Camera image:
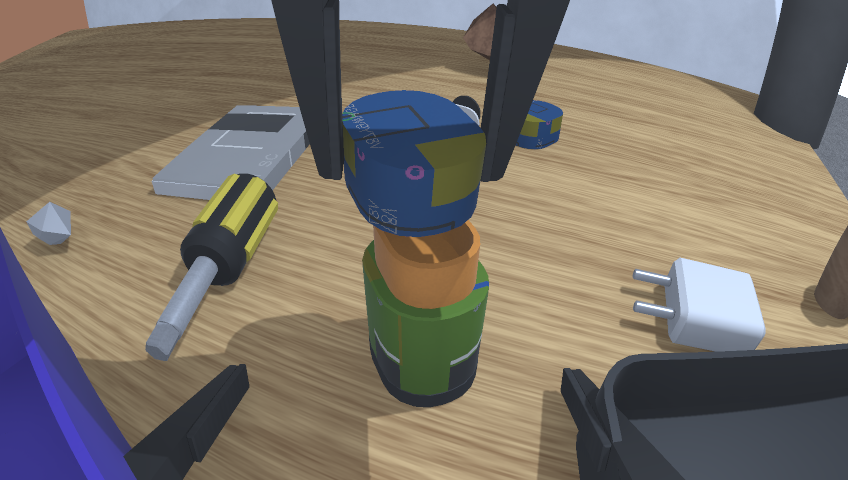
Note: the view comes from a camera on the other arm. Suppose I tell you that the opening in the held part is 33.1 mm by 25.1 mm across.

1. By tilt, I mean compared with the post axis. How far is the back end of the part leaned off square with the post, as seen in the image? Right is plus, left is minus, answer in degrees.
2°
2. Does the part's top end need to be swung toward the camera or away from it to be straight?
The top end needs to be swung away from the camera.
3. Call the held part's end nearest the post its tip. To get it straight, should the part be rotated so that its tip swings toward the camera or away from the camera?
Toward the camera
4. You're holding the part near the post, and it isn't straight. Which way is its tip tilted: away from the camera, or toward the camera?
away
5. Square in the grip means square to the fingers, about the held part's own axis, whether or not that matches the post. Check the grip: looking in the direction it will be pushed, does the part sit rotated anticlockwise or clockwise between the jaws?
It sits rotated anticlockwise between the jaws.
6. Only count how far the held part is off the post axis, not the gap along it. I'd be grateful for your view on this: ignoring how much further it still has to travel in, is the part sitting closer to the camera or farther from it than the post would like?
farther
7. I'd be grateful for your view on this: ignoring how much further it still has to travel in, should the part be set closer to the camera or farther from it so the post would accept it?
closer
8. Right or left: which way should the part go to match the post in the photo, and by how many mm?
Right, 4.3 mm
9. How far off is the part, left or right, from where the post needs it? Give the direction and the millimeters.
4.3 mm left
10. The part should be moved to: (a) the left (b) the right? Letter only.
b
